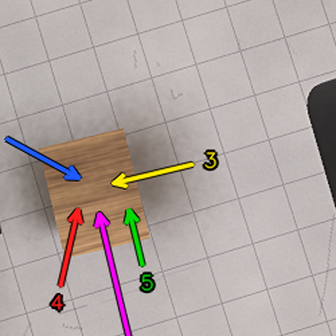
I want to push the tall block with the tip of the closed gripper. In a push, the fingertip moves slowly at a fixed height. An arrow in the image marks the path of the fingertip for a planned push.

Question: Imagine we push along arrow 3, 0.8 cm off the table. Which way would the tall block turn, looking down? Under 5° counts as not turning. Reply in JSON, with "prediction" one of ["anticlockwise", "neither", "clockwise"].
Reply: {"prediction": "neither"}
